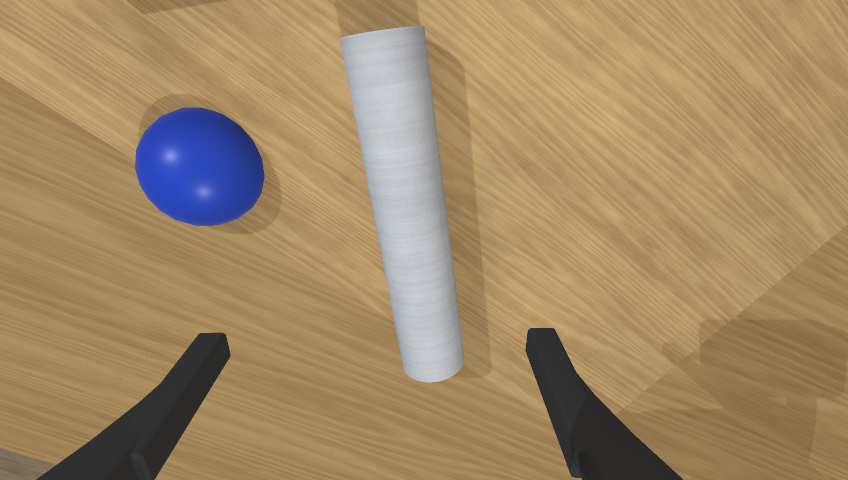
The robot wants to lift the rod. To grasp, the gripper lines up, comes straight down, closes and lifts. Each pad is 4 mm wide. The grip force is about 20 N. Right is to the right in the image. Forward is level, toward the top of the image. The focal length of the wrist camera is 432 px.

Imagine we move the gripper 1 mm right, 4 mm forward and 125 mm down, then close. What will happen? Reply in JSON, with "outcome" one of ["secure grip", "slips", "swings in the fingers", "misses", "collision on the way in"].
{"outcome": "secure grip"}

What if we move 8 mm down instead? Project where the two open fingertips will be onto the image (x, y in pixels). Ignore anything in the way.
(242, 323) and (518, 319)

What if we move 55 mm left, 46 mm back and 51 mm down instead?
(158, 362) and (341, 359)

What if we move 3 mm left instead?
(214, 344) and (511, 340)

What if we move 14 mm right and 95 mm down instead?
(348, 210) and (507, 208)

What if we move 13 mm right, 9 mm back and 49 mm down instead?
(327, 277) and (527, 274)

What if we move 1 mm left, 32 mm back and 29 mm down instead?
(278, 367) and (492, 364)
